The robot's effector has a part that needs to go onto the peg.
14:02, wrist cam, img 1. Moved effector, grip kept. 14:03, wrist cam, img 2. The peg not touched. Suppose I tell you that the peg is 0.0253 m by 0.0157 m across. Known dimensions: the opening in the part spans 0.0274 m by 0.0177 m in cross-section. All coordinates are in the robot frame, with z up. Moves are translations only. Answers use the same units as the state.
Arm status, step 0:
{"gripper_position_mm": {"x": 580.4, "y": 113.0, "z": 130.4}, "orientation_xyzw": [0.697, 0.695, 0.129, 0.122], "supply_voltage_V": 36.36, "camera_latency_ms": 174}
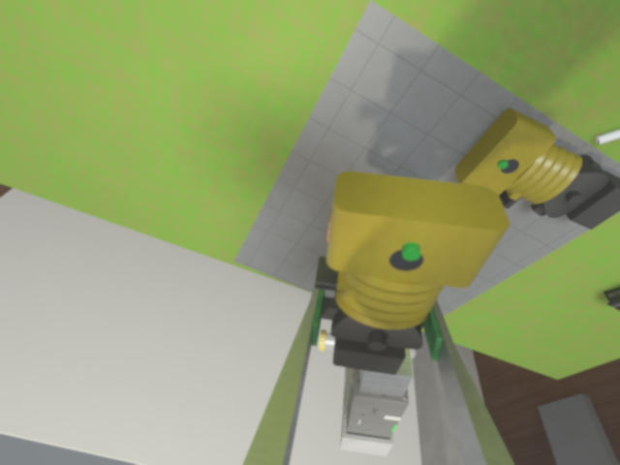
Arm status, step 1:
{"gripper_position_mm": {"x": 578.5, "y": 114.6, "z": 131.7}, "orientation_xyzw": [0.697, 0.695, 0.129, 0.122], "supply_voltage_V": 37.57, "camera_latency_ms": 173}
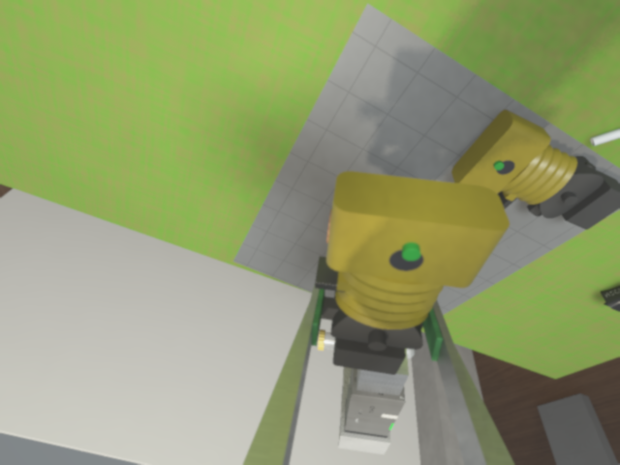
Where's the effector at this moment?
{"x": 578.5, "y": 114.6, "z": 131.7}
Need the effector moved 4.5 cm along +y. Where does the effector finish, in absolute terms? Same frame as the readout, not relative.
{"x": 578.5, "y": 159.6, "z": 131.7}
